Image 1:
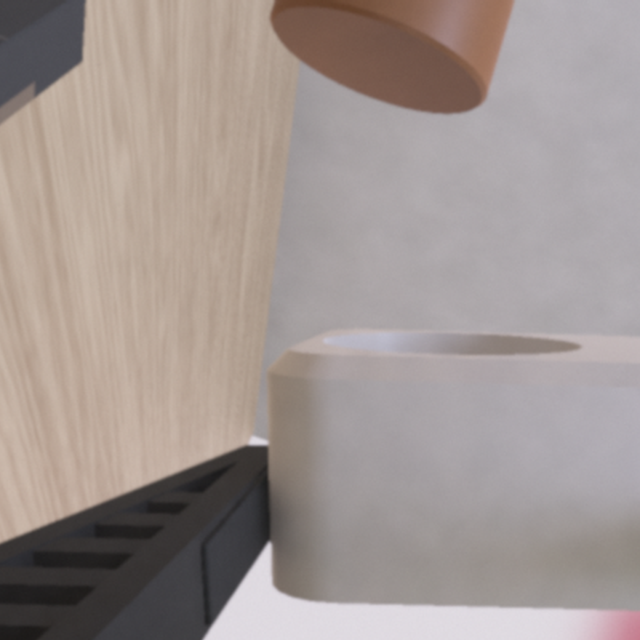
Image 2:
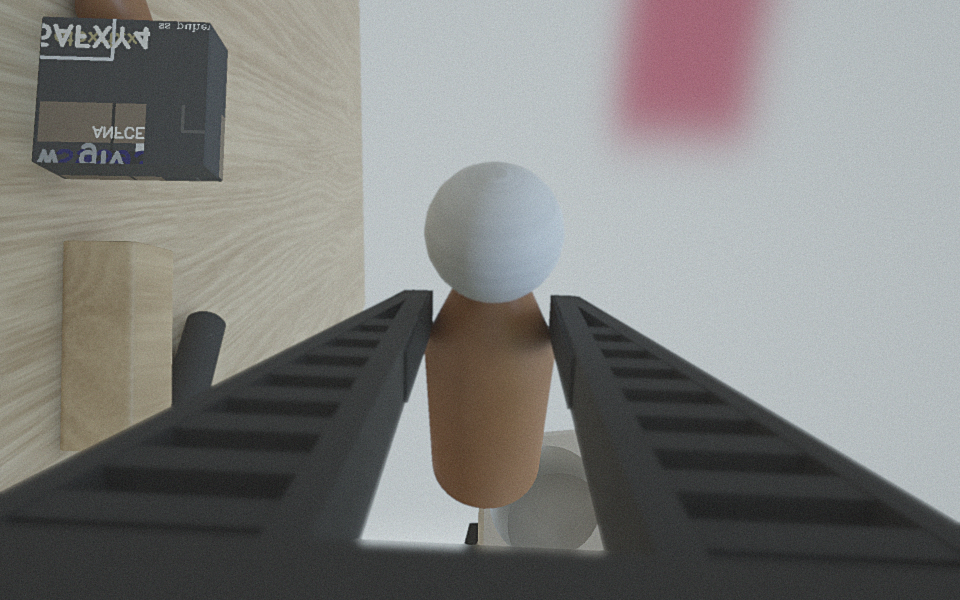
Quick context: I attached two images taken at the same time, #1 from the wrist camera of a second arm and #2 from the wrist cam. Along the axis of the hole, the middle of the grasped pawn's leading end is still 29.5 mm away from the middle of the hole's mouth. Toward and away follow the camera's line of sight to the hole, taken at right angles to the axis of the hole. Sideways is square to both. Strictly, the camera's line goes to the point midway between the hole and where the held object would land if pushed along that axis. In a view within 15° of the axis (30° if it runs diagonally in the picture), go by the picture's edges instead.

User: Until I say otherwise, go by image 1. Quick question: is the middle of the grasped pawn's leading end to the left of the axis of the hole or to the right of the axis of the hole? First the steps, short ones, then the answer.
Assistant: Leading end at (378, 65), hole at (453, 342)
Gap along the axis ≈ 29.5 mm
Pushed straight in, it lands at (379, 340)
Its miss has a component of 74.5 px to the left
Scale that way ≈ 8.77 px/mm
Offset = 74.5 / 8.77 = 8.5 mm
So: Left

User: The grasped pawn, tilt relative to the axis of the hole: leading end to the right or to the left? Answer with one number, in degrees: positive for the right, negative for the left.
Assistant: -16

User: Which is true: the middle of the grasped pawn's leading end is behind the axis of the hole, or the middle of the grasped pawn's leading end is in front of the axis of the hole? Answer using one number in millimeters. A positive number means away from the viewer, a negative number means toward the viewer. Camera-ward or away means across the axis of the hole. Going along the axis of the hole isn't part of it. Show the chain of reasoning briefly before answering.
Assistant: Image 1: leading end at (378, 65), hole at (453, 342)
Image 2: leading end at (485, 460), hole at (544, 499)
Let g be the gap along the axis, d the offset away from image 1's camera, and s the offset to the right in image 1
s ≈ -8.5 mm
In image 1 it looks 29.5 mm out along the axis: 1.0 g + 0.08 d = 29.5
In image 2 it looks 13.6 mm out along the axis: 0.33 g + 0.88 d - 0.34 s = 13.6
Solving: g = 29.4 mm, d = 1.1 mm
So: 1.1

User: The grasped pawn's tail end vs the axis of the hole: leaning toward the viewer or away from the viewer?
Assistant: Away
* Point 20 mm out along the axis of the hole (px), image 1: (456, 159)
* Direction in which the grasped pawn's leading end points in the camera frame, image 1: [-0.28, 0.96, 0.01]
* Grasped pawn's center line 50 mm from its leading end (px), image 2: (491, 300)
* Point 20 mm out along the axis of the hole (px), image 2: (530, 473)
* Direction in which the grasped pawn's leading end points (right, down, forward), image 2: [-0.01, 0.72, 0.69]
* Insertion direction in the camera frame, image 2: [0.25, 0.56, 0.79]
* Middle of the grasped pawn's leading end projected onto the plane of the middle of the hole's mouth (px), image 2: (512, 500)

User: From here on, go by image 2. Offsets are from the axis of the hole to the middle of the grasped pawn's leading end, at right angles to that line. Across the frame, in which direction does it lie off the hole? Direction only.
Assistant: left
